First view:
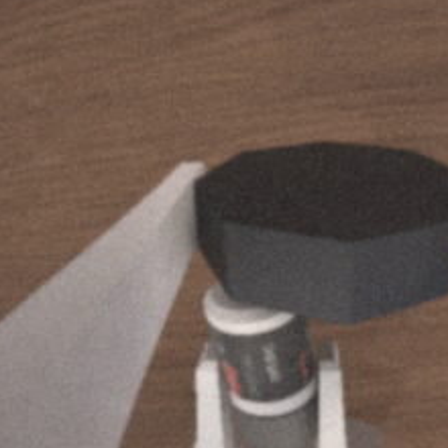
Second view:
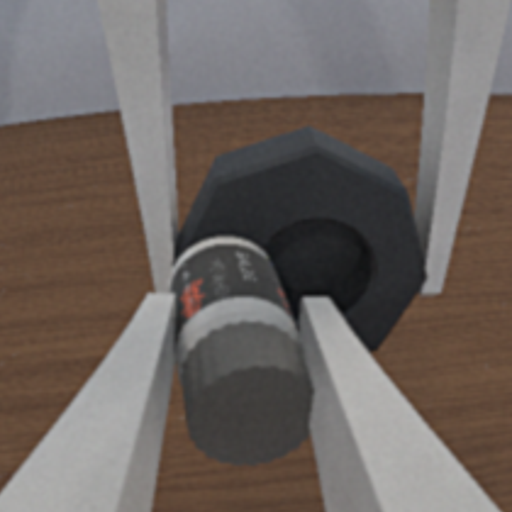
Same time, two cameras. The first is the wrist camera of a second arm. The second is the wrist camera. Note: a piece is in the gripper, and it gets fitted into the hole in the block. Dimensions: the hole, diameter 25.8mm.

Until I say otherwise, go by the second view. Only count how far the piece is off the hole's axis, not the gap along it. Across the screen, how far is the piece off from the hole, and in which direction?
20.6 mm to the left

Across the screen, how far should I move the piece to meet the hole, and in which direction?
20.6 mm to the right

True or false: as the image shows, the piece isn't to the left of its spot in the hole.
False

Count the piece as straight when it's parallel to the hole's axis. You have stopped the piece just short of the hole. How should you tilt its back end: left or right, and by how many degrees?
Left, 8°

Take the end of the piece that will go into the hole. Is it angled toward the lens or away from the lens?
Toward the lens

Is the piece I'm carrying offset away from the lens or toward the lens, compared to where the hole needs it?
It's offset toward the lens.

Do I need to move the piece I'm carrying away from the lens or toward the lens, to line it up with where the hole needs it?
I need to move it away from the lens.
